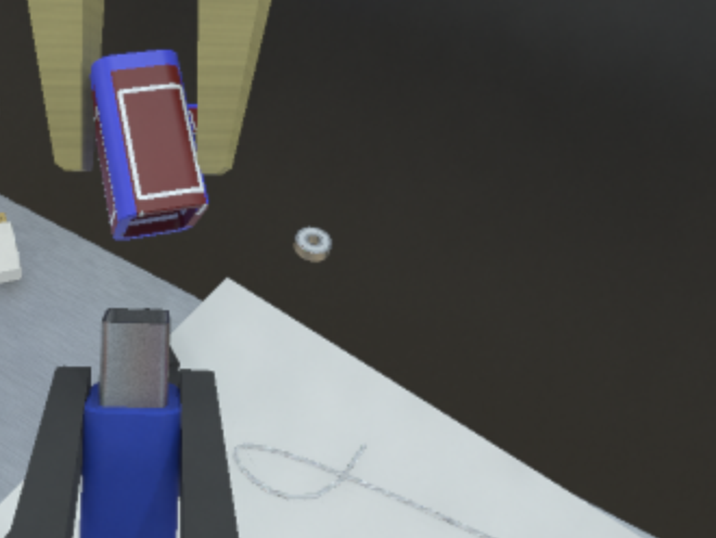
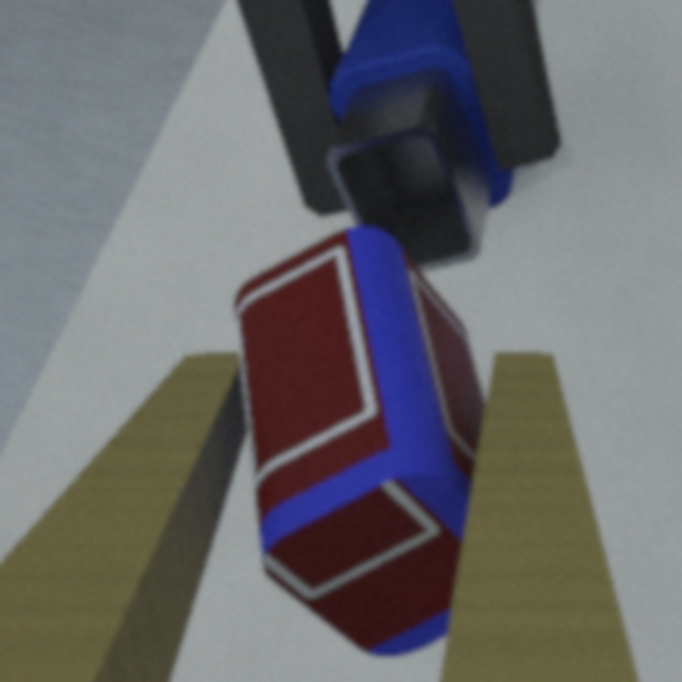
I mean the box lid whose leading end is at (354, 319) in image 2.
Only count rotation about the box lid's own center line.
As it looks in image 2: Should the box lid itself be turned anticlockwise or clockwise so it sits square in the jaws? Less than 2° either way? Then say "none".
Clockwise
